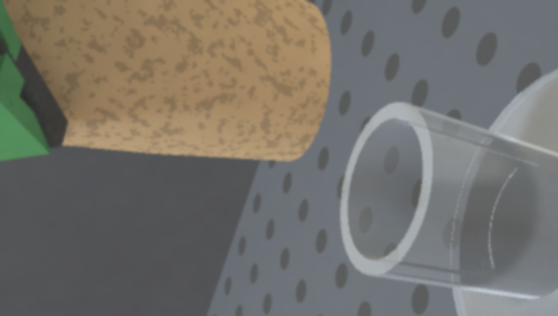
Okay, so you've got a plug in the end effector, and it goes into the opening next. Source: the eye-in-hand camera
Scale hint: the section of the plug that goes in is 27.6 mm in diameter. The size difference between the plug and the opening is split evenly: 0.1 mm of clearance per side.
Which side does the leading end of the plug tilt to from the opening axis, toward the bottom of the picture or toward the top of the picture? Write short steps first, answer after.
Leading end at [294, 83]
30 mm back along its center line: [80, 36]
If it were straight, that would be at [81, 15]
The difference has a component of 21.1 px toward the bottom of the picture
At about 7.83 px/mm, that's 21.1 / 7.83 = 2.7 mm
Its rear end leans asin(2.7 / 30) = 5° that way, so its leading end points toward the top of the picture
Answer: up

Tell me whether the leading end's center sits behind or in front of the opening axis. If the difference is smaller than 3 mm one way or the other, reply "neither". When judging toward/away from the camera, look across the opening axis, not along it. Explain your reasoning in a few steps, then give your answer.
Leading end at [294, 83], opening at [382, 189]
Gap along the axis ≈ 24.8 mm
Pushed straight in, it lands at [424, 124]
Its miss has a component of 25.1 px toward the viewer
Scale that way ≈ 2.72 px/mm
Offset = 25.1 / 2.72 = 9.2 mm
Answer: in front

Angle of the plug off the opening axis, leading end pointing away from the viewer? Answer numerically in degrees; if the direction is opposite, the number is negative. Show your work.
Leading end at [294, 83]
30 mm back along its center line: [80, 36]
If it were straight, that would be at [81, 15]
The difference has a component of 1.2 px toward the viewer
At about 1.07 px/mm, that's 1.2 / 1.07 = 1.1 mm
Its rear end leans asin(1.1 / 30) = 2° that way, so its leading end points away from the viewer
Answer: 2

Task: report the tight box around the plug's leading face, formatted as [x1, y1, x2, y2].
[264, 2, 330, 160]

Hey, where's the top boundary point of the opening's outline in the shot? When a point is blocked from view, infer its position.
[399, 118]

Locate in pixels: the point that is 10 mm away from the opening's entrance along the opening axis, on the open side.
[335, 178]
